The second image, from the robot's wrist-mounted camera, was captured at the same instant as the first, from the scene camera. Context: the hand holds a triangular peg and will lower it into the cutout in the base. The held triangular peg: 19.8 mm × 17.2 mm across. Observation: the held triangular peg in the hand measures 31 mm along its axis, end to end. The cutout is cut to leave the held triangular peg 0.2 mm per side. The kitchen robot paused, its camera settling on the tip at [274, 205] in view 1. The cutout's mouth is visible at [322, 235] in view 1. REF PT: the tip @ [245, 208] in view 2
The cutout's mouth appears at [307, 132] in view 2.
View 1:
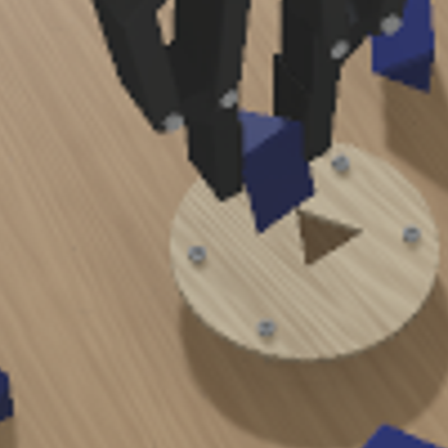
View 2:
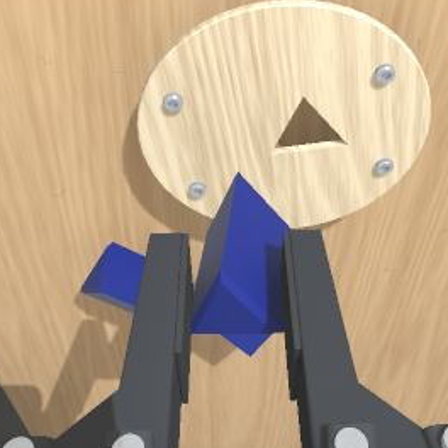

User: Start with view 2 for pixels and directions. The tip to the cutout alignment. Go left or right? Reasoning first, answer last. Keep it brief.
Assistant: Tip at [245, 208], cutout at [307, 132]
Gap along the axis ≈ 24.9 mm
Pushed straight in, it lands at [242, 135]
Its miss has a component of 64.5 px left
Scale that way ≈ 3.9 px/mm
Offset = 64.5 / 3.9 = 16.5 mm
Answer: right
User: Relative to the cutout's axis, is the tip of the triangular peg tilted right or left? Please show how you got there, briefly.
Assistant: Tip at [245, 208]
30 mm back along its center line: [229, 313]
If it were straight, that would be at [250, 326]
The difference has a component of 18.6 px left
At about 5.28 px/mm, that's 18.6 / 5.28 = 3.5 mm
Its back end leans asin(3.5 / 30) = 7° that way, so its tip points right
Answer: right
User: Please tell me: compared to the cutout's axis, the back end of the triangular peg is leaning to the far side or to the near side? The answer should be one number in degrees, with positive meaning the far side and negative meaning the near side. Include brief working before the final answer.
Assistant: Tip at [245, 208]
30 mm back along its center line: [229, 313]
If it were straight, that would be at [250, 326]
The difference has a component of 12.0 px to the near side
At about 3.0 px/mm, that's 12.0 / 3.0 = 4.0 mm
Its back end leans asin(4.0 / 30) = 8° that way, so its tip points to the far side
Answer: -8
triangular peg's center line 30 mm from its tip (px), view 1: [257, 130]
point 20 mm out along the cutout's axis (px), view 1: [325, 191]
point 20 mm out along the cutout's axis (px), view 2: [316, 189]
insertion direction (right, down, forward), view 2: [-0.03, -0.66, 0.75]
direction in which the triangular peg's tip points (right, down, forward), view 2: [0.10, -0.56, 0.82]
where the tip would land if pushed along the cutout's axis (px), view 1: [271, 260]
